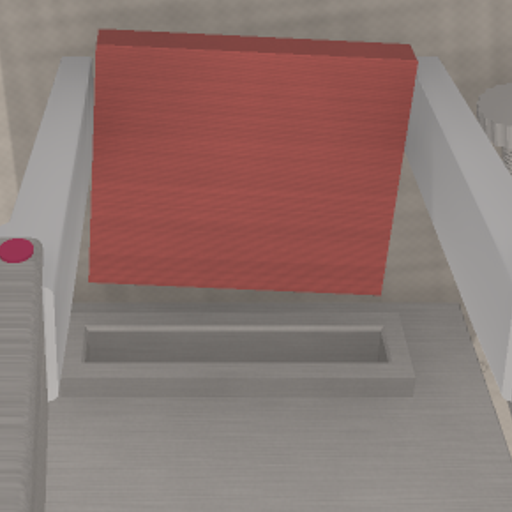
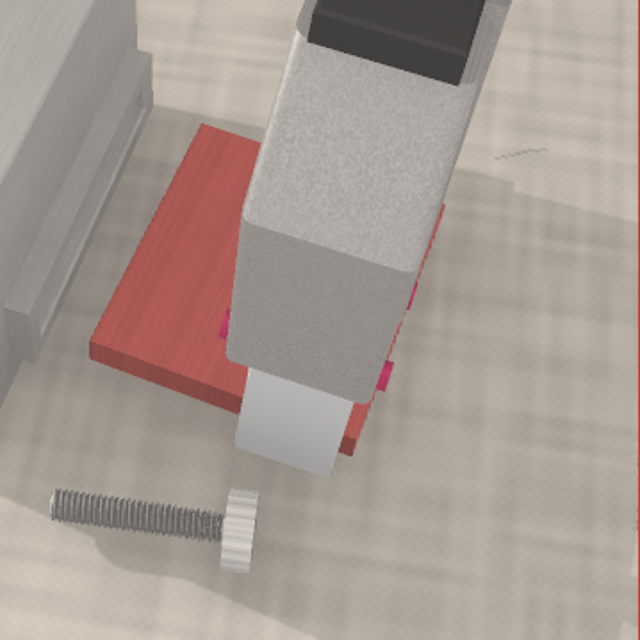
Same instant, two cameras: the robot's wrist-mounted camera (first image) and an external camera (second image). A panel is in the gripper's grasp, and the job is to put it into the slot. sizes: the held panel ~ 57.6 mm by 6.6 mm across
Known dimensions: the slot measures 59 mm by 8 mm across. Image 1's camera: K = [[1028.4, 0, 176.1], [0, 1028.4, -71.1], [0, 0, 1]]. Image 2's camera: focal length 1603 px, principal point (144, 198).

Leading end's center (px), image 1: (234, 278)
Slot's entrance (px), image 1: (235, 344)
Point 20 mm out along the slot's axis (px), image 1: (238, 265)
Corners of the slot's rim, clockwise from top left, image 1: (87, 328), (381, 328), (388, 360), (84, 360)
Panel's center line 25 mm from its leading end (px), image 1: (244, 172)
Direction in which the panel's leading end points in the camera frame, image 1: [-0.06, 0.93, 0.36]
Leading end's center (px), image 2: (147, 235)
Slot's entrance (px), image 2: (96, 202)
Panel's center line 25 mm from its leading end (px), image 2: (266, 277)
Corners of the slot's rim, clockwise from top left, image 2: (145, 82), (146, 108), (42, 333), (39, 309)
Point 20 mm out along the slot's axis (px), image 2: (192, 228)
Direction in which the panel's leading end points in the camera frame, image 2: [-0.92, -0.32, 0.21]
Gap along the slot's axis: 11 mm
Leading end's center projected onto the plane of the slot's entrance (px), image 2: (97, 222)
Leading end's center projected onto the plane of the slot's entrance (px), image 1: (232, 318)
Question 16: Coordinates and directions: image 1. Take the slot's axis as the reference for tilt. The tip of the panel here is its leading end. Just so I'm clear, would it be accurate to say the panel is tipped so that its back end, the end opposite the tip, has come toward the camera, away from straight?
No
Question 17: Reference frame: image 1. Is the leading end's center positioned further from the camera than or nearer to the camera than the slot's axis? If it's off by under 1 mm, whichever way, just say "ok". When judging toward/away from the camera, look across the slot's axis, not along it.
Further
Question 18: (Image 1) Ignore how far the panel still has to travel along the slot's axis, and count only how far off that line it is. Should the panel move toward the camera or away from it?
toward
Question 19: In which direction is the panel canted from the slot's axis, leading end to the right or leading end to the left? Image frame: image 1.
Left
